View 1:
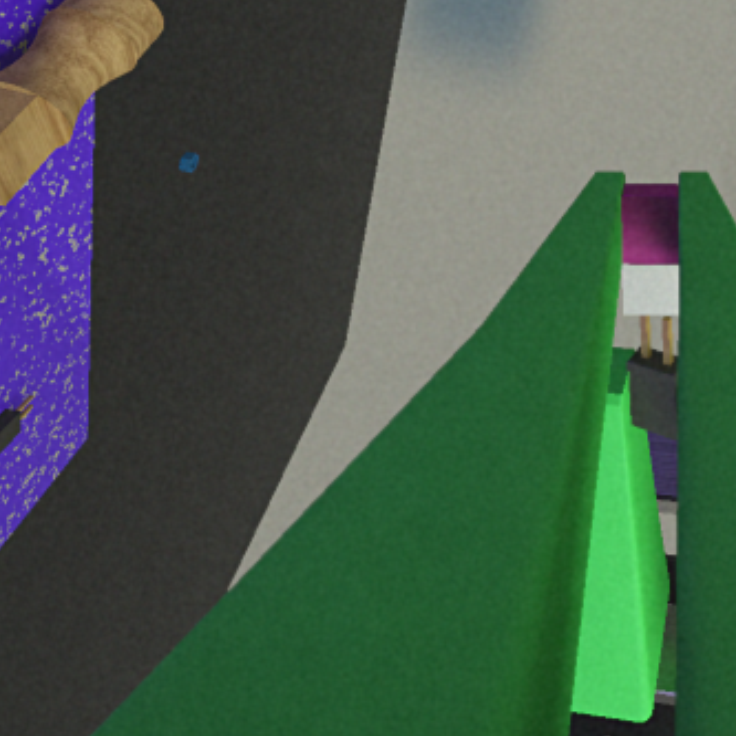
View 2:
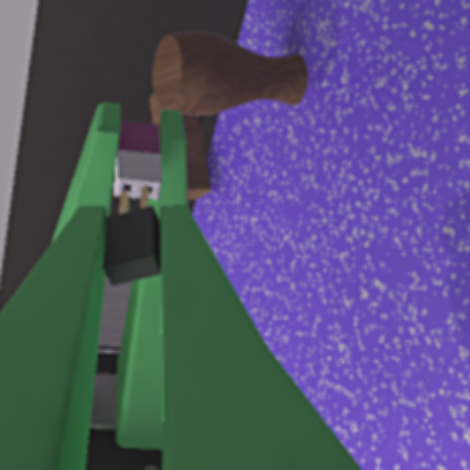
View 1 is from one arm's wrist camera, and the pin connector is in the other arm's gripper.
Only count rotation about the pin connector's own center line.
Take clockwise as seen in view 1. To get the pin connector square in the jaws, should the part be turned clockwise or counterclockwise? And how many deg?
17.5° counterclockwise

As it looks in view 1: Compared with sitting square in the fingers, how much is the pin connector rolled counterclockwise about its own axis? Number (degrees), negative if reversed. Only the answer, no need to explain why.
-17.5

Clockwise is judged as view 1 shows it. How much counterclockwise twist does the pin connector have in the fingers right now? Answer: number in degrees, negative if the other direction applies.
-17.5
